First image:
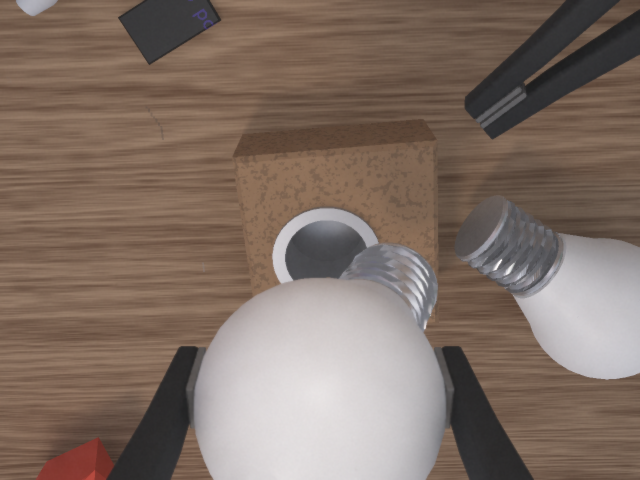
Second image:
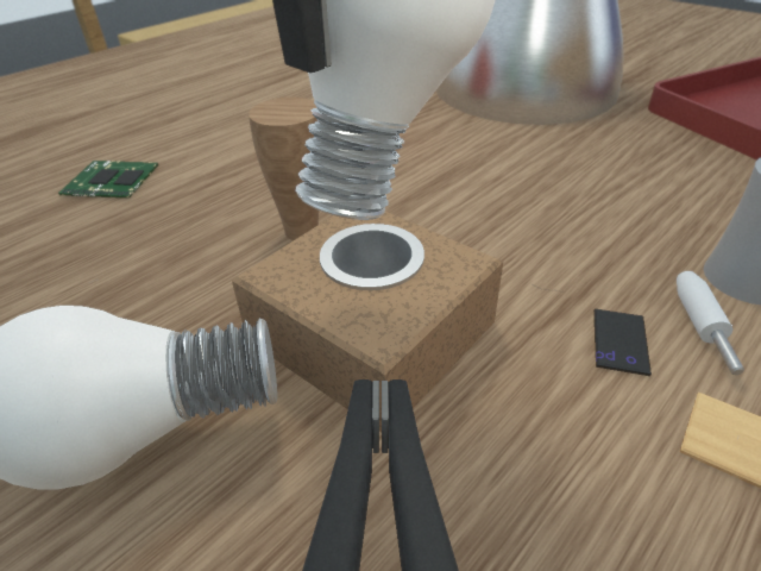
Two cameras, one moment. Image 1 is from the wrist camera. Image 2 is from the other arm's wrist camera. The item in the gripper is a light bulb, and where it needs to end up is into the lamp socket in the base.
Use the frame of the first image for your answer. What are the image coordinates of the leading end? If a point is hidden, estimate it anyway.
(393, 283)
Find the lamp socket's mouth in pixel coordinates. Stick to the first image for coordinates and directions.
(326, 258)
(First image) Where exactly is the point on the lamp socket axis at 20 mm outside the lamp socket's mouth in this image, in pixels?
(327, 288)
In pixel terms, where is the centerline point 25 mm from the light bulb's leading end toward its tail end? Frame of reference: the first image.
(366, 326)
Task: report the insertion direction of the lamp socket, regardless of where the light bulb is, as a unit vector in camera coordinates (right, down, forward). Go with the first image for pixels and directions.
[0.00, -0.41, 0.91]
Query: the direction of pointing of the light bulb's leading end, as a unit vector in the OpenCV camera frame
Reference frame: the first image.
[0.36, -0.36, 0.86]
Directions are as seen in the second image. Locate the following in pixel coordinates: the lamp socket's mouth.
(371, 253)
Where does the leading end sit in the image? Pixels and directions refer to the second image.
(340, 203)
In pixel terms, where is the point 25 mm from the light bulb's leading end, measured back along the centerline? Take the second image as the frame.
(361, 112)
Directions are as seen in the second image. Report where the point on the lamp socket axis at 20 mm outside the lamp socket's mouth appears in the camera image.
(369, 202)
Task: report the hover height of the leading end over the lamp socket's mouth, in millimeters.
31.1 mm
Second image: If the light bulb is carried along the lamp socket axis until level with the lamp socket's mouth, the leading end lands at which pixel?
(347, 288)
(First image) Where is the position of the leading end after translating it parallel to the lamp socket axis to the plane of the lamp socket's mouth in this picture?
(382, 237)
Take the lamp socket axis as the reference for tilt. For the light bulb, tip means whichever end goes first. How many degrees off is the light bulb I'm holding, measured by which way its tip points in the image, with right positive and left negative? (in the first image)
20.8°
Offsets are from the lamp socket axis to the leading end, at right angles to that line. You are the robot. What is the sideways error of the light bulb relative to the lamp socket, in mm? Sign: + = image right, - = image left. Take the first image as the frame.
+19.0 mm
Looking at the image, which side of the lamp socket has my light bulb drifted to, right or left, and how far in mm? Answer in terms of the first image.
Right, 19.0 mm
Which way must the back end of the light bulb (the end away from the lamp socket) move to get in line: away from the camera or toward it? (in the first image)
Away from the camera
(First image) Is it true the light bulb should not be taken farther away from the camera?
No
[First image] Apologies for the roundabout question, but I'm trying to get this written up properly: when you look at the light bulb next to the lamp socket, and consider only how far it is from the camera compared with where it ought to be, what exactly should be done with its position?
Move it farther from the camera
